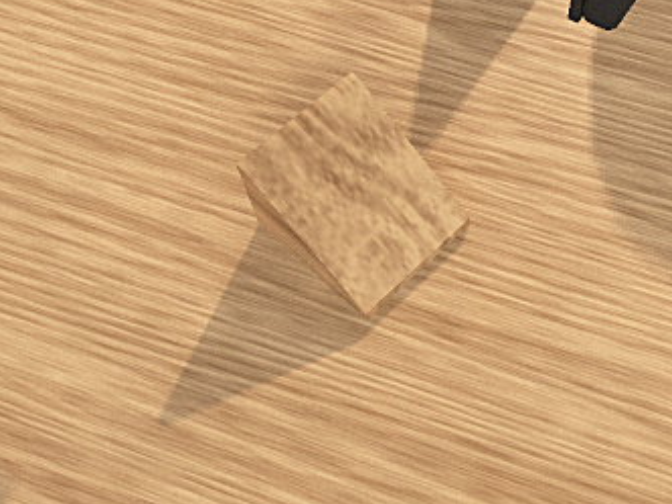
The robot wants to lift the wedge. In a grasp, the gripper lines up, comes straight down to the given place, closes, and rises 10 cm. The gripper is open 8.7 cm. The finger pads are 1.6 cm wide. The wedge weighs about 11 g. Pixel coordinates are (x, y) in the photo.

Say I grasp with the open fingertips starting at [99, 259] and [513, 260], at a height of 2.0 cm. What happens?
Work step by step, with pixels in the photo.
Way in: clear.
Between the pads: nothing. They close 0.6 cm short of it.
Answer: The fingers miss it, and close on air.
